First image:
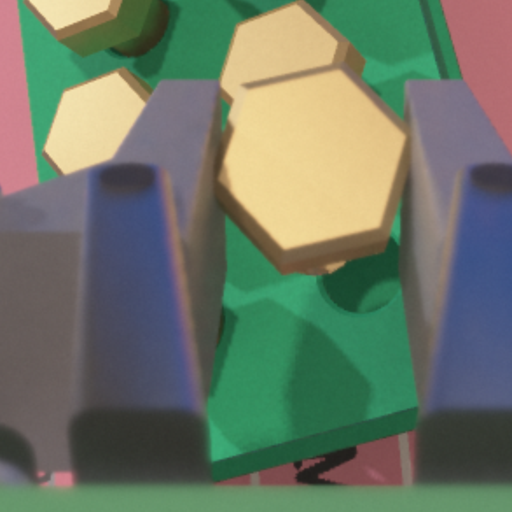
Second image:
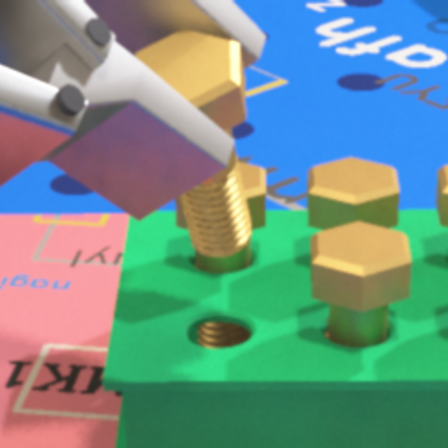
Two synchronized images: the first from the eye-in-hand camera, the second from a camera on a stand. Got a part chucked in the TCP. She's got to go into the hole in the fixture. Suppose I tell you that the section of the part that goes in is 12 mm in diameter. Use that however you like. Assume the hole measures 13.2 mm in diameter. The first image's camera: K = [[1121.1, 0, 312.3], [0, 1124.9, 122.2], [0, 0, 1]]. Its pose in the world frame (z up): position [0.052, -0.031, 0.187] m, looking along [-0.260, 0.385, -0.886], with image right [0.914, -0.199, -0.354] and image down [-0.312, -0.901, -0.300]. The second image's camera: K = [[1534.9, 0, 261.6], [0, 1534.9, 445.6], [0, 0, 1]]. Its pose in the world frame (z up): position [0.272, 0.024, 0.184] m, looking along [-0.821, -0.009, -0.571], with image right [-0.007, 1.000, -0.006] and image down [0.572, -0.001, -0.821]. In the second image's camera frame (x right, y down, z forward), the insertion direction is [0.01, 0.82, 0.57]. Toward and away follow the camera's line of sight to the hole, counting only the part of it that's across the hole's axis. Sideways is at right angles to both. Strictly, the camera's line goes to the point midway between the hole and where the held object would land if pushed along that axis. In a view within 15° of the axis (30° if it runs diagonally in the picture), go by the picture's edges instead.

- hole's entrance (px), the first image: (361, 268)
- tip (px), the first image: (312, 232)
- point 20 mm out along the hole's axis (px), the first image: (314, 241)
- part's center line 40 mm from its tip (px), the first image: (312, 162)
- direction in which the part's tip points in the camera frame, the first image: [0.00, 0.27, 0.96]
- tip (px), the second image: (221, 236)
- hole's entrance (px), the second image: (219, 329)
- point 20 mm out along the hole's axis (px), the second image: (217, 238)
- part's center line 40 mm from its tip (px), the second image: (185, 74)
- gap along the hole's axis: 21 mm
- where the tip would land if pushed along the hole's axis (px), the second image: (224, 329)
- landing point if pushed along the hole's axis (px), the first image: (361, 262)
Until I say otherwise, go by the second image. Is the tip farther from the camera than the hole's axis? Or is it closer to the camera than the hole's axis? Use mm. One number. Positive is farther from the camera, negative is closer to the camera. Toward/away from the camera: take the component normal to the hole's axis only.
0
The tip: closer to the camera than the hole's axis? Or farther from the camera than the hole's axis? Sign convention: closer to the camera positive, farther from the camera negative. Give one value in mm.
0
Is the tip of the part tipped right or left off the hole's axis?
right
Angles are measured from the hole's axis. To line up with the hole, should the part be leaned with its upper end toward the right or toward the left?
Its upper end should be leaned toward the right.
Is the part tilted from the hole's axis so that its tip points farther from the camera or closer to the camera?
farther
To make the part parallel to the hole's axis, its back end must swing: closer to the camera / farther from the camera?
farther
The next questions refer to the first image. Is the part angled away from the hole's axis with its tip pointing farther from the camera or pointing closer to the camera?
farther
